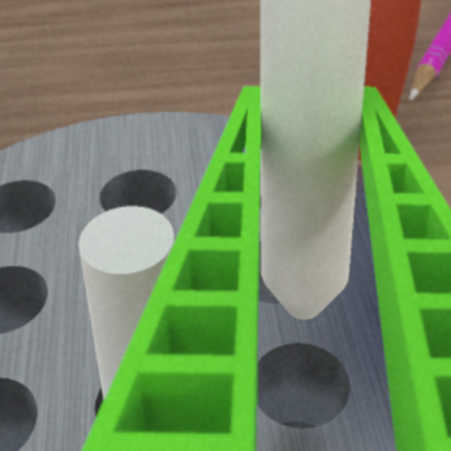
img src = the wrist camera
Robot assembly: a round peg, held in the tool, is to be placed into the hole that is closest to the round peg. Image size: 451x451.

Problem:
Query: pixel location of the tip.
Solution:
(303, 306)
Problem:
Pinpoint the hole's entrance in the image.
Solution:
(300, 383)
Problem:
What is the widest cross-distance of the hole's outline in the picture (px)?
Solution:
100
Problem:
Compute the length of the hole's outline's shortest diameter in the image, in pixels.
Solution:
85
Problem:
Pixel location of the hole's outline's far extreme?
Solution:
(302, 343)
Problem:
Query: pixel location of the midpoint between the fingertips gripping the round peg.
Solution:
(308, 98)
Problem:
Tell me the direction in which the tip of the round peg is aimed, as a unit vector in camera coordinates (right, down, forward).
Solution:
[0.01, 0.84, 0.55]
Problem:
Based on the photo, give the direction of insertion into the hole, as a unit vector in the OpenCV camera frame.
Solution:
[0.01, 0.84, 0.55]
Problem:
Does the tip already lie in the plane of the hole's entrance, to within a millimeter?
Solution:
no
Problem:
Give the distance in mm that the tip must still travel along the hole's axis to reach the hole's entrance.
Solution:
24 mm
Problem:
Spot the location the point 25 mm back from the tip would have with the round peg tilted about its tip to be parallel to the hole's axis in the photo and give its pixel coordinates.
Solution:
(307, 217)
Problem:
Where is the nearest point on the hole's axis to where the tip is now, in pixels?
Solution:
(303, 309)
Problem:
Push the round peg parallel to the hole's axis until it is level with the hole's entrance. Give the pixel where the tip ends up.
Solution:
(300, 380)
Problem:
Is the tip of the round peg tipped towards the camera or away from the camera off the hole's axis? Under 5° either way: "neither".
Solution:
neither
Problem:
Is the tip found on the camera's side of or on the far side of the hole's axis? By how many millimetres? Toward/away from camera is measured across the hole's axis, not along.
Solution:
1 mm to the far side
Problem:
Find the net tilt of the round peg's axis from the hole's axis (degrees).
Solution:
0
